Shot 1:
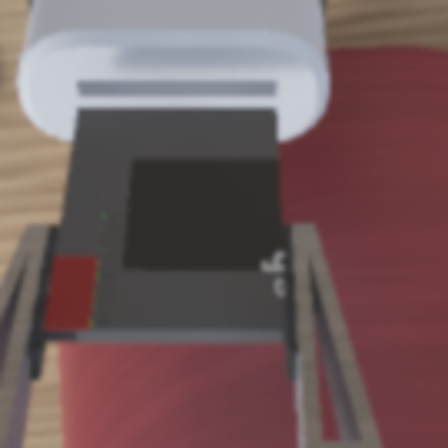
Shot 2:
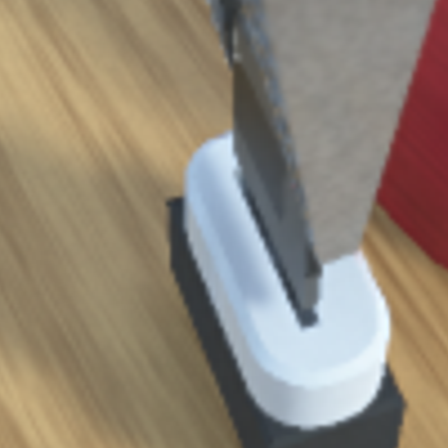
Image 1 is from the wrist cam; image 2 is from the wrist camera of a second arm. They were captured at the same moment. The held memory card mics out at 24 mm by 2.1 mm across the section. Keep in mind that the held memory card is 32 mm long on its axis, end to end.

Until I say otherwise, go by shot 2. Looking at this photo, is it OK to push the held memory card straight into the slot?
Yes. It's lined up and straight, so push it straight in.
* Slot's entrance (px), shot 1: [176, 88]
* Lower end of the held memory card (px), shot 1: [177, 112]
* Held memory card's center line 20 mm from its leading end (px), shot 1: [170, 242]
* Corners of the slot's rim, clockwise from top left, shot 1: [76, 80], [276, 80], [276, 96], [77, 96]
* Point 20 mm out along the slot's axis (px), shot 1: [170, 213]
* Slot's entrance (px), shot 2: [274, 244]
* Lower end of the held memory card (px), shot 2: [274, 227]
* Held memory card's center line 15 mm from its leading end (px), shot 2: [277, 166]
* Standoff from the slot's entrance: 4.1 mm
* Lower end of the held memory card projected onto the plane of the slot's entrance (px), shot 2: [273, 242]
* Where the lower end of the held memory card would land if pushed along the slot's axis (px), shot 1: [178, 88]
